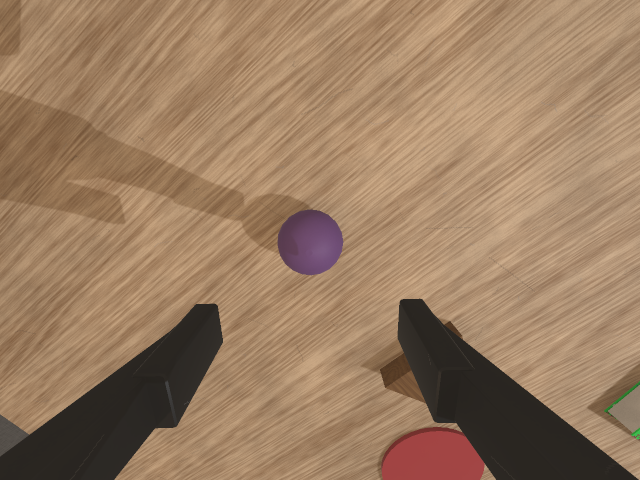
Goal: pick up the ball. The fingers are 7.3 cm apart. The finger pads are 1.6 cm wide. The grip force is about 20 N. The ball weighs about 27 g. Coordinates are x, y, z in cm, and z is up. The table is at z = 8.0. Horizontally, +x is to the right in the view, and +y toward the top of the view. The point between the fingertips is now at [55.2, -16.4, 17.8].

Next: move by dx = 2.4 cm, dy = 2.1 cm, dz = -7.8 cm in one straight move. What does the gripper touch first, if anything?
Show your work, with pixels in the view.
Path of the gripper's tip: [309, 321] to [349, 228]
Height above the table: 9.8 cm to 2.1 cm
After 6.6 cm, a finger hits the ball at [284, 250].
Answer: The ball

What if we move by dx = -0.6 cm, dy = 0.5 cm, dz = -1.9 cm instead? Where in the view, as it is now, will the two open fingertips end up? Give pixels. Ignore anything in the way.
[221, 292] and [374, 288]

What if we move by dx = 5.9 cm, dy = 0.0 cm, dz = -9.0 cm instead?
[345, 253] and [444, 250]

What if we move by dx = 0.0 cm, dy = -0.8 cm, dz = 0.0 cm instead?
[223, 340] and [396, 336]

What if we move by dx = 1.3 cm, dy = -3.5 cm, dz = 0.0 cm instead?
[257, 391] and [421, 388]

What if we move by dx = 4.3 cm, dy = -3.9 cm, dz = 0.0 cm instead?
[324, 398] and [487, 395]

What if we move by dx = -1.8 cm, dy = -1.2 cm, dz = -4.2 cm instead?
[217, 299] and [343, 296]

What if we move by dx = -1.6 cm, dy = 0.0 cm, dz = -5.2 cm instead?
[226, 273] and [347, 270]
